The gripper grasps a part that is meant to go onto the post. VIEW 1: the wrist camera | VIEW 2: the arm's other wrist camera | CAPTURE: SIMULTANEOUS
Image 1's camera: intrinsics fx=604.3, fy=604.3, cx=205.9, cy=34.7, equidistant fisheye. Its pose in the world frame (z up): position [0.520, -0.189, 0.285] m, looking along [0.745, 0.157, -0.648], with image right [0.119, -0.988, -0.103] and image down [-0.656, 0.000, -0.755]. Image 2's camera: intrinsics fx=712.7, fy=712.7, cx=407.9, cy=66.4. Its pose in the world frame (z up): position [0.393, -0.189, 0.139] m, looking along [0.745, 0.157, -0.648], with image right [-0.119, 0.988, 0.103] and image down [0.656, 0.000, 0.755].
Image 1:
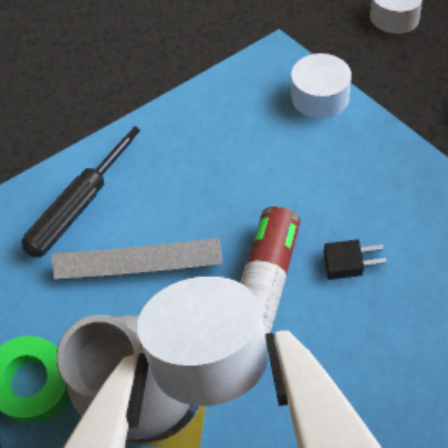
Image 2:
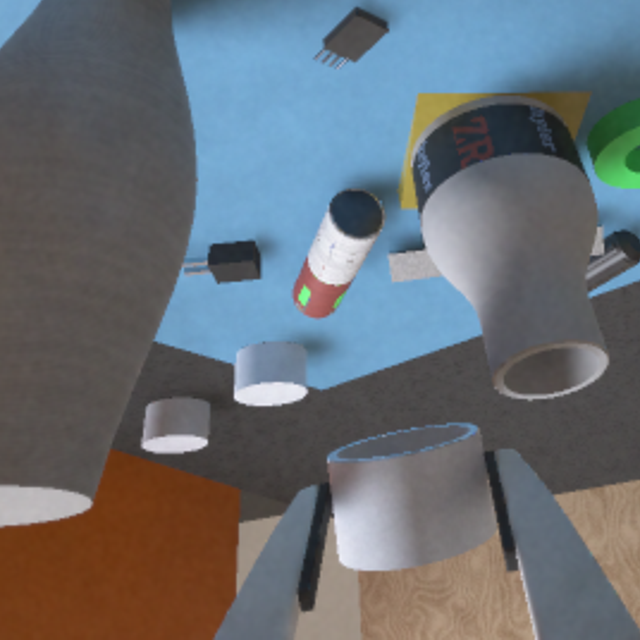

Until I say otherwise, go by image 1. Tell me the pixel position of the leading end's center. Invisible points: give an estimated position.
[209, 360]
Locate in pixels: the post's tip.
[97, 355]
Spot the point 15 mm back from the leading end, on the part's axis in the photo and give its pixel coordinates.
[201, 330]
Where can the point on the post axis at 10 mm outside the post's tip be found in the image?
[89, 350]
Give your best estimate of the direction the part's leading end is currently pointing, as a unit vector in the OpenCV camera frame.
[0.17, 0.93, 0.33]
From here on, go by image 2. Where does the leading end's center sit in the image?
[403, 441]
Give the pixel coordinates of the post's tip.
[551, 372]
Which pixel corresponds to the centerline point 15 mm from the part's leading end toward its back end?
[414, 511]
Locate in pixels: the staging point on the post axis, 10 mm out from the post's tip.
[562, 410]
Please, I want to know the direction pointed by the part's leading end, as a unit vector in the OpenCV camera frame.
[-0.17, -0.93, 0.33]
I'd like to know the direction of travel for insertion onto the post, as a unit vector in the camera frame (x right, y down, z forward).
[-0.12, -0.65, 0.75]
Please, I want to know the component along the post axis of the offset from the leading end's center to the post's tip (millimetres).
14
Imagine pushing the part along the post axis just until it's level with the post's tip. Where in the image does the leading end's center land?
[397, 384]
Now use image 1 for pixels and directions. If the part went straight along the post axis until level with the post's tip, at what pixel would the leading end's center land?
[214, 367]
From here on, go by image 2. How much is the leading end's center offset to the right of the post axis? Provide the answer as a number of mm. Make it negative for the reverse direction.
-40
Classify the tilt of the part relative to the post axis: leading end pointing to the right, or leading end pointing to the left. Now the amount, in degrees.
1° right
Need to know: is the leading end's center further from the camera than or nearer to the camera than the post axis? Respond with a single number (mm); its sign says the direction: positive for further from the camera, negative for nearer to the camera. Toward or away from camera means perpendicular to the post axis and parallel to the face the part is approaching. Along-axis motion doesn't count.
-10
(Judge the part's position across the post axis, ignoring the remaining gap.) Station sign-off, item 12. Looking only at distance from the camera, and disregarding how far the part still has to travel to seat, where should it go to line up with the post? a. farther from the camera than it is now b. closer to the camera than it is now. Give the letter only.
a
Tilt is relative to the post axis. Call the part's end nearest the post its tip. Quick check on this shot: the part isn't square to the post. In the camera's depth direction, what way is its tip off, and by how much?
Toward the camera, 29°
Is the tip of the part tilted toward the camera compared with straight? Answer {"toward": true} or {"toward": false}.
{"toward": true}
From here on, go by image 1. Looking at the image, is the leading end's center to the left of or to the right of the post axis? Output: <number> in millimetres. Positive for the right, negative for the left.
41
